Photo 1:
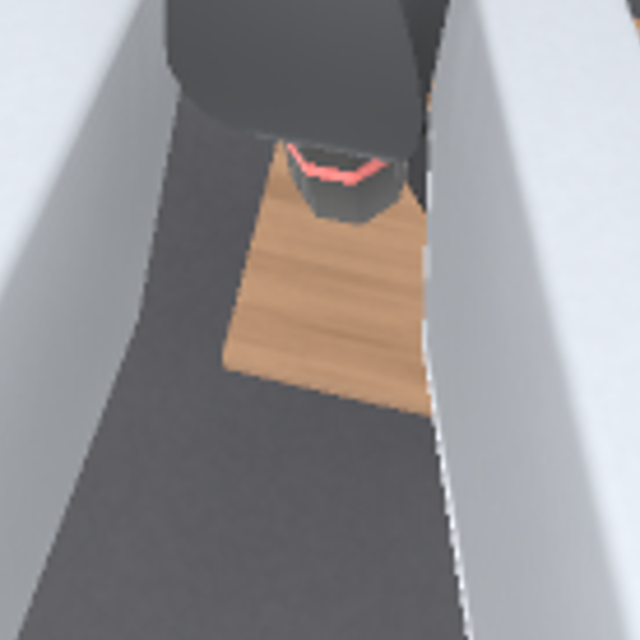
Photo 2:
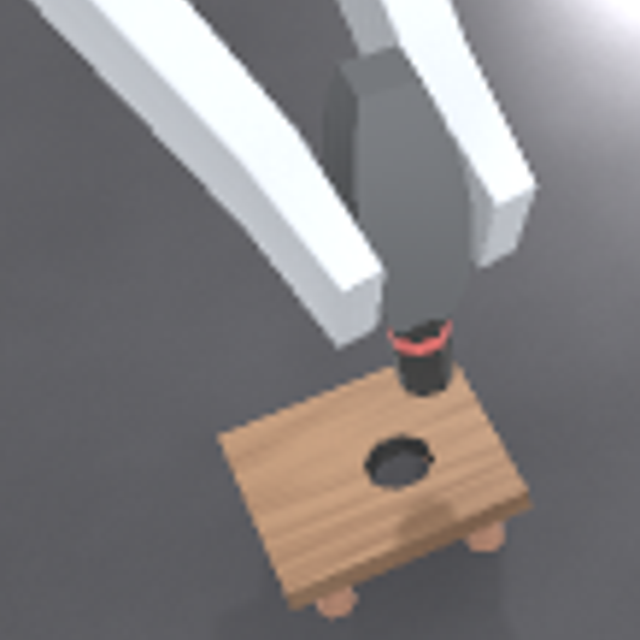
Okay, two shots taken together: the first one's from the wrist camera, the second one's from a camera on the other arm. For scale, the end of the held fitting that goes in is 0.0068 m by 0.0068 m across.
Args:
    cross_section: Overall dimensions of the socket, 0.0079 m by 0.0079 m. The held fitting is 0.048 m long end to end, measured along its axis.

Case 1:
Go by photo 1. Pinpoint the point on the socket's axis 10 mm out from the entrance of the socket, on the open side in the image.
(476, 111)
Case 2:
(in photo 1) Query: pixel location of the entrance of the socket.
(468, 161)
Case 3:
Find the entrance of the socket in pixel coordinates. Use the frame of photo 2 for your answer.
(398, 461)
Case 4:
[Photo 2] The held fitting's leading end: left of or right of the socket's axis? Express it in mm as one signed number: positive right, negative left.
6.1
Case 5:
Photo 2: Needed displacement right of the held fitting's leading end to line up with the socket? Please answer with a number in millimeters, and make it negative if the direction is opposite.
-6.1
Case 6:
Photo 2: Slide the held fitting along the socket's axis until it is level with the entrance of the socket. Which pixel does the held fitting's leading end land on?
(436, 416)
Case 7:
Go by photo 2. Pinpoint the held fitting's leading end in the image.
(425, 376)
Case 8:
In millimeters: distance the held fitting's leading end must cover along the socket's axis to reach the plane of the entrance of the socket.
7.7 mm
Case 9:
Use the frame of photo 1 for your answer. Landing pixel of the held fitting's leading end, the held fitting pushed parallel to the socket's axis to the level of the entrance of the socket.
(350, 205)
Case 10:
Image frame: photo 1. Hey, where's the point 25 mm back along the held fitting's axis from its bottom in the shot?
(325, 9)
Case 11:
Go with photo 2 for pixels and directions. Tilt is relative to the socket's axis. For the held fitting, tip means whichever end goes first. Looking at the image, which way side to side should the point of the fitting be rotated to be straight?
Right
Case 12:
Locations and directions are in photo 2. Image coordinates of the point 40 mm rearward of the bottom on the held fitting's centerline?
(388, 131)
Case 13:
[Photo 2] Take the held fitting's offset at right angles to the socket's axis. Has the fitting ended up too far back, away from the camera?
Yes
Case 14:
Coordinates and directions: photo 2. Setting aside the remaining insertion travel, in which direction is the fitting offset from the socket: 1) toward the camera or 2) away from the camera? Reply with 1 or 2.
2
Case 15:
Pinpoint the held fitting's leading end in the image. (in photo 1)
(351, 169)
